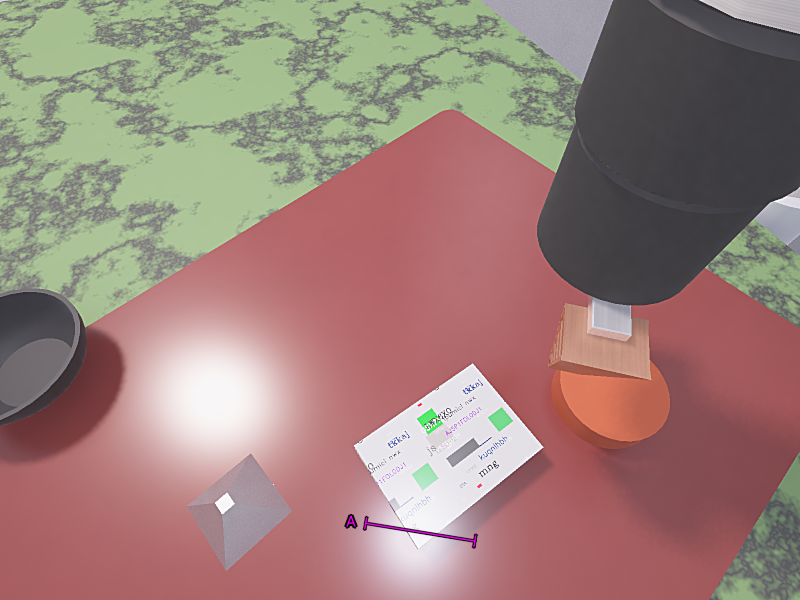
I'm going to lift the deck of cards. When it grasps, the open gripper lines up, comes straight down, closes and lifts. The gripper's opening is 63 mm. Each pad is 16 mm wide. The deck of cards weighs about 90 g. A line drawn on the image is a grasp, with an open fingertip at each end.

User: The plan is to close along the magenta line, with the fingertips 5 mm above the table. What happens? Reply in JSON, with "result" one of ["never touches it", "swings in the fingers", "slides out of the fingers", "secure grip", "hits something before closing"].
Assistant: {"result": "slides out of the fingers"}

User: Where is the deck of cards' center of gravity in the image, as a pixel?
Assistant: (447, 449)
